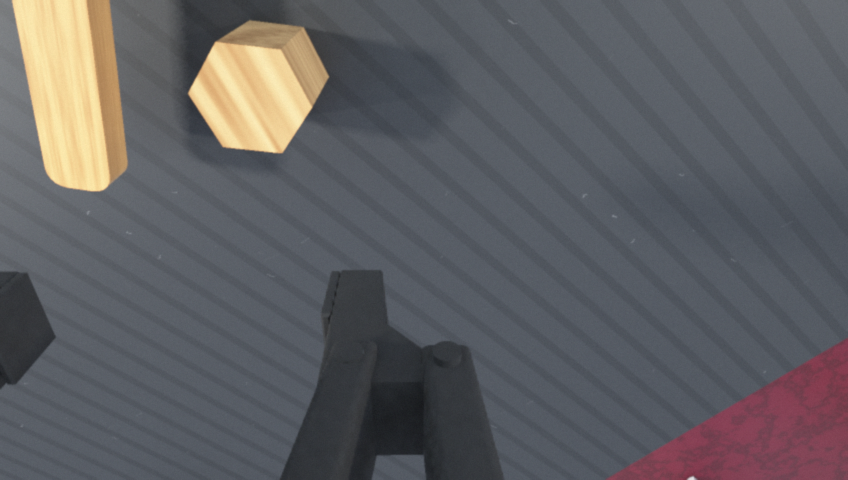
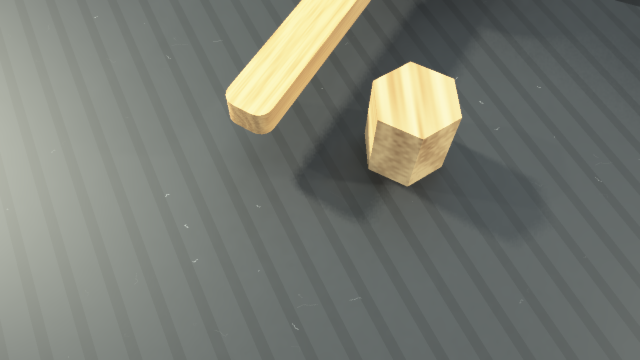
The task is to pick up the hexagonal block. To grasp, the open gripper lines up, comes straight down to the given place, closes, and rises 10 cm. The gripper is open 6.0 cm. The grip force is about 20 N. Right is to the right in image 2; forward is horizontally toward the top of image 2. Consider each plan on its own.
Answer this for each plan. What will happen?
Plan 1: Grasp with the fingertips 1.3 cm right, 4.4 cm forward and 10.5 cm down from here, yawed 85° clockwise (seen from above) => A finger hits the hexagonal block on the way in.
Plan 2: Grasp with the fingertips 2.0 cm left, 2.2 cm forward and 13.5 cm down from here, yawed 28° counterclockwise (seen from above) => A finger hits the pan on the way in.
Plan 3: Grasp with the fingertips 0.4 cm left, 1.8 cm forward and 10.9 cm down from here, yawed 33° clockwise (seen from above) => It's held firmly, and lifts cleanly.
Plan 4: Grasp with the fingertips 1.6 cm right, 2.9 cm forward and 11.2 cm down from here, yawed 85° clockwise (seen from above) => A finger hits the hexagonal block on the way in.
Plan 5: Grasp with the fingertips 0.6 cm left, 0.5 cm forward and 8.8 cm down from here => The fingers miss it, and close on air.
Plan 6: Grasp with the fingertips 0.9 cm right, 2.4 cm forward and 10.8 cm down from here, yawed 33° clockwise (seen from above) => It's held firmly, and lifts cleanly.
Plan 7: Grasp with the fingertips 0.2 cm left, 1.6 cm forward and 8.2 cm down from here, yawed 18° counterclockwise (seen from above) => The fingers miss it, and close on air.
